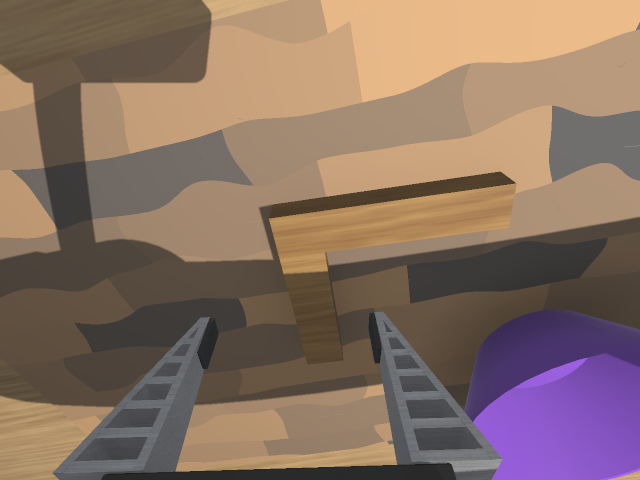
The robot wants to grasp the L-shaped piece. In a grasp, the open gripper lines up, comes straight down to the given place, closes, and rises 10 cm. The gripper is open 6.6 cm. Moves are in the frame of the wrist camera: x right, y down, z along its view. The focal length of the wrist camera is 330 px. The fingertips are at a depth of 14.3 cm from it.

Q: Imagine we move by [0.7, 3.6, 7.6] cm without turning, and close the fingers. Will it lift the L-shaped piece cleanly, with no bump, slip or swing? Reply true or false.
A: true

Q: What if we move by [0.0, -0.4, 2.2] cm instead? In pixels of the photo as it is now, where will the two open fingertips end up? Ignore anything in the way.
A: [230, 306] and [362, 301]

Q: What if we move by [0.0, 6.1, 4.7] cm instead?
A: [242, 410] and [356, 406]

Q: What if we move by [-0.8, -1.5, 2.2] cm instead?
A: [215, 283] and [346, 279]

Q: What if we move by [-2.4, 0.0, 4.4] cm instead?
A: [199, 305] and [315, 301]
